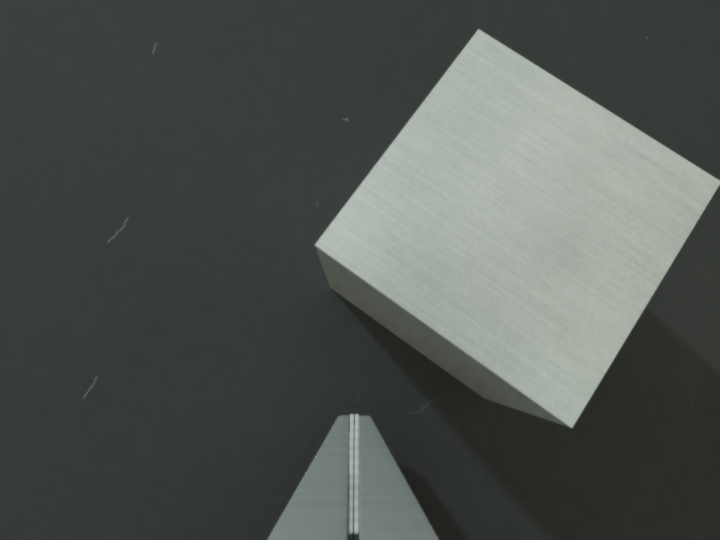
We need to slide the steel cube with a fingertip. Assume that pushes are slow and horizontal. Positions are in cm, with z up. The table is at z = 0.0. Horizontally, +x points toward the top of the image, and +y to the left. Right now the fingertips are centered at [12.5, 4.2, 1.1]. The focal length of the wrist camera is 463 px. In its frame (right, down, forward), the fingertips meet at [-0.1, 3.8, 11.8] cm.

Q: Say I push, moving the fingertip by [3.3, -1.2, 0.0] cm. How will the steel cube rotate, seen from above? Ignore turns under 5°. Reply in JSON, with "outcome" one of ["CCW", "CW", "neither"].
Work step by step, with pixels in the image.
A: The push goes from [354, 420] to [399, 292].
In the image, it goes mostly up.
The center of mass is at [481, 246]. Projected to the push's height, it's at [466, 259].
The push's line passes left of the center of mass.
Pushing up, left of the center of mass, turns it clockwise.
Answer: {"outcome": "CW"}

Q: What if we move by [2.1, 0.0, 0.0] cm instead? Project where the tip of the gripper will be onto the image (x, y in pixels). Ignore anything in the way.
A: [354, 338]

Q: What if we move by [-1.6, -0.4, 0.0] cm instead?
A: [369, 487]

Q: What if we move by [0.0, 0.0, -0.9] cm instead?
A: [354, 416]
